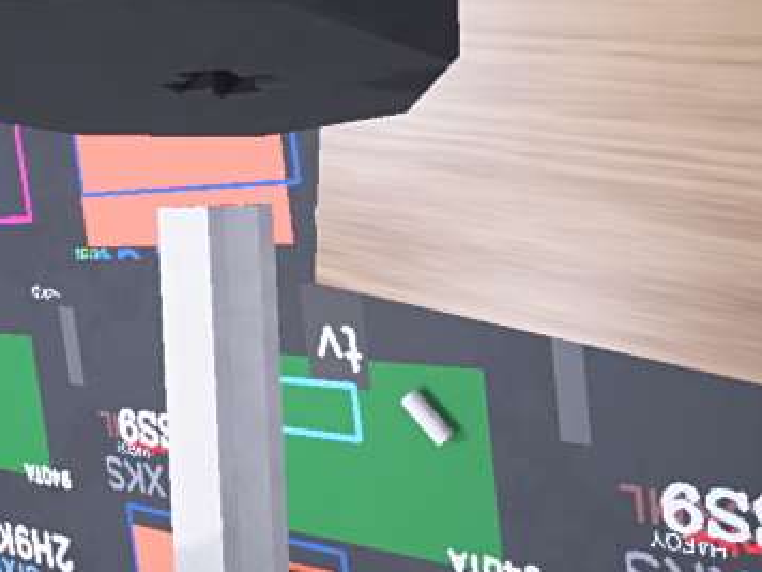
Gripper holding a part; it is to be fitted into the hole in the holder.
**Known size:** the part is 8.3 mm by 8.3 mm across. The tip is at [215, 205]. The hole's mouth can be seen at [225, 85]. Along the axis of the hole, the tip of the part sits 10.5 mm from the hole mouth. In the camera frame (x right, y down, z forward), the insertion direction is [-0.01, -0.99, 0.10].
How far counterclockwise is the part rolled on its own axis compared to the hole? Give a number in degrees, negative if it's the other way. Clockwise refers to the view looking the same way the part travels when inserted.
+3.6
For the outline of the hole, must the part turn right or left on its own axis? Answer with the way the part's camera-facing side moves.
Right
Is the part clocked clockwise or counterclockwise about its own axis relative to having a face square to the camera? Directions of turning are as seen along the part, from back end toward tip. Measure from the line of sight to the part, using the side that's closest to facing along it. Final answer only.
Counterclockwise
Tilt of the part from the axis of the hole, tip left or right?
Left
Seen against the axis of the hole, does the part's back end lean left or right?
Right
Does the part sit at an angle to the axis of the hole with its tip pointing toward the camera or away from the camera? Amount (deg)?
Toward, 6.4°
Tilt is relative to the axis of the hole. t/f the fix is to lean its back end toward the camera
true
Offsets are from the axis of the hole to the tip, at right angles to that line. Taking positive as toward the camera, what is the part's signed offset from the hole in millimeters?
+5 mm
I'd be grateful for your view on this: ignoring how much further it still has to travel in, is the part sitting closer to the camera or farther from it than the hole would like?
closer
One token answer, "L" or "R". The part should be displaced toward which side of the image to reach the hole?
R
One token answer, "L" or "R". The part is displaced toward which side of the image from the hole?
L
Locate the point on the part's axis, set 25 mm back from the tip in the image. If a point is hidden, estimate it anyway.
[230, 533]
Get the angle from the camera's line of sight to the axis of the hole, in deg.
76.7°
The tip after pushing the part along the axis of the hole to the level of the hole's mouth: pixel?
[215, 69]
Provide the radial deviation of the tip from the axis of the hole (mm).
5 mm
